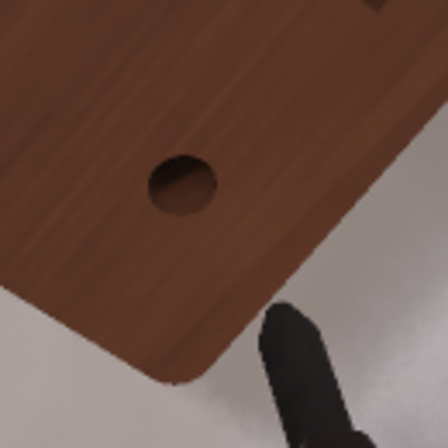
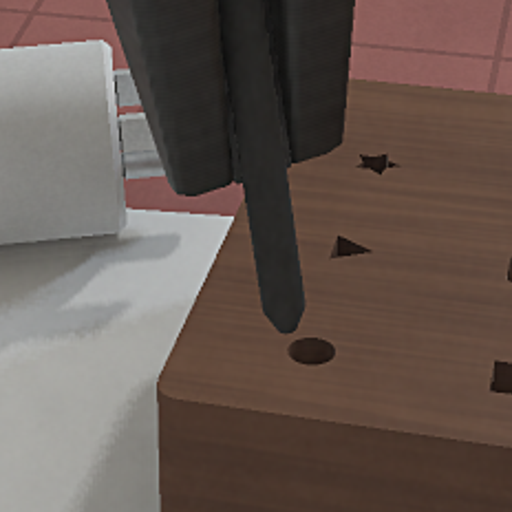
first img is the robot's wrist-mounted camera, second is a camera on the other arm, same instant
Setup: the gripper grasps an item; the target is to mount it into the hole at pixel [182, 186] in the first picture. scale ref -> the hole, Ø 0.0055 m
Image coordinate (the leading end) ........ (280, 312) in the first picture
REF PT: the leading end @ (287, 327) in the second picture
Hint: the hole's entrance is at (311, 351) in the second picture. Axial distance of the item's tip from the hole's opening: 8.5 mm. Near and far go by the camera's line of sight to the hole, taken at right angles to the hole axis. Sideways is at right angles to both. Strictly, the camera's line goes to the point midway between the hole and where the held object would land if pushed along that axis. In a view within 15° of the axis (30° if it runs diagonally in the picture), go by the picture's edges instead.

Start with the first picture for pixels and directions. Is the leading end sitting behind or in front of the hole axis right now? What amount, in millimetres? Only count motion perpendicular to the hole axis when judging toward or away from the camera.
behind, 8 mm
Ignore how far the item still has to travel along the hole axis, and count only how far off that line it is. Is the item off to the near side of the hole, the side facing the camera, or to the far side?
far
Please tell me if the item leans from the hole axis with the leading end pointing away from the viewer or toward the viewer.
toward
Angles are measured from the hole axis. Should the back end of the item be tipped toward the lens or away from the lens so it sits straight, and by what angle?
Toward the lens, 8°
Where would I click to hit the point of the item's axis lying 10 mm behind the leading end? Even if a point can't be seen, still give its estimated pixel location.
(313, 415)
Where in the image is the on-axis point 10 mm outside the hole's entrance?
(207, 258)
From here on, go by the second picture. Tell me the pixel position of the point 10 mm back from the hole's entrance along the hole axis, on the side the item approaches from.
(313, 276)
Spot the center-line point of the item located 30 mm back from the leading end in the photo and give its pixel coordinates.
(251, 86)
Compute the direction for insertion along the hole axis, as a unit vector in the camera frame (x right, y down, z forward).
[0.00, 0.90, 0.44]
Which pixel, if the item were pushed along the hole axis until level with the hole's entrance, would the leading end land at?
(286, 392)
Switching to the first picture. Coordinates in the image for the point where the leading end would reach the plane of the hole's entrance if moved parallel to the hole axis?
(254, 249)
